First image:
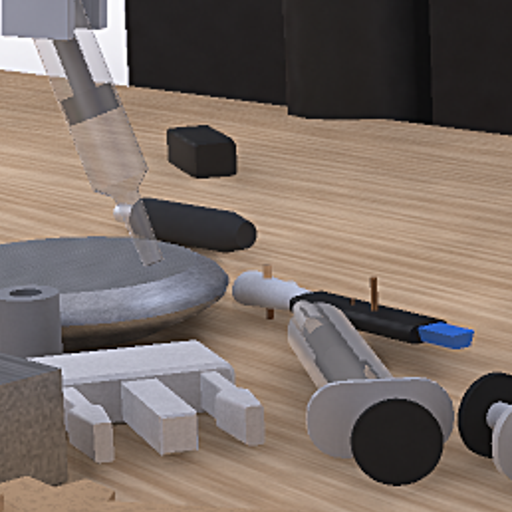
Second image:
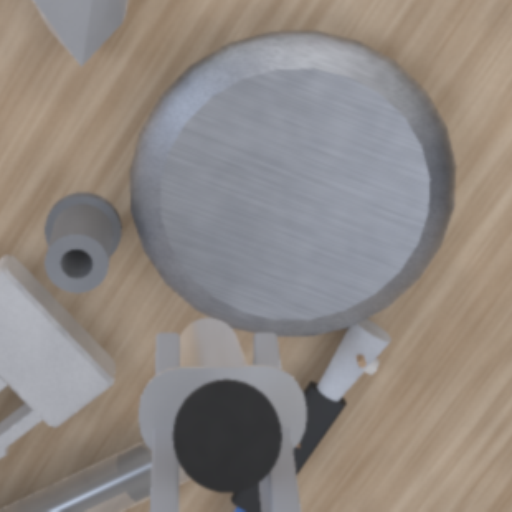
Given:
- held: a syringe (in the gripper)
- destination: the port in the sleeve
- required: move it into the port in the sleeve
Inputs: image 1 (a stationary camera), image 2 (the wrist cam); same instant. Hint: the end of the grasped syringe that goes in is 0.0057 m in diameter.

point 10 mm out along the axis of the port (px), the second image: (72, 283)
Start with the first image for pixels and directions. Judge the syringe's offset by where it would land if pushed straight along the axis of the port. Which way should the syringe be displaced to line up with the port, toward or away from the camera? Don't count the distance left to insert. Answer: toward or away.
toward
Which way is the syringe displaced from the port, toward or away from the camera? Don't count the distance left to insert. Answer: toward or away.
away
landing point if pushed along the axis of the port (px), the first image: (153, 267)
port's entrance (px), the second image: (76, 263)
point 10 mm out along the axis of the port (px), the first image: (22, 247)
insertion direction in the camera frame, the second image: [0.00, -0.27, 0.96]
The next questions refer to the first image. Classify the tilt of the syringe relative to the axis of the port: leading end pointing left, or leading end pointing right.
right
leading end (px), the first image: (153, 263)
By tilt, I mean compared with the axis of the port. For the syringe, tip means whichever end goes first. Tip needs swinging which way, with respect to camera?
Away from the camera.
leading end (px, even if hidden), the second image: (205, 335)
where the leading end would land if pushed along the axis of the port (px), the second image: (205, 333)
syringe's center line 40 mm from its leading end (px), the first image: (87, 96)
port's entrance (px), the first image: (25, 292)
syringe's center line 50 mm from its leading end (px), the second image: (214, 375)
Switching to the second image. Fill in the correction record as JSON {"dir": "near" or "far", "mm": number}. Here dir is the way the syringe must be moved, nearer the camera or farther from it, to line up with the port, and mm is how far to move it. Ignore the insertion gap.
{"dir": "near", "mm": 15.3}
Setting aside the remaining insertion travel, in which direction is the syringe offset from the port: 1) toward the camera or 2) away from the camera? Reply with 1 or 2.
2
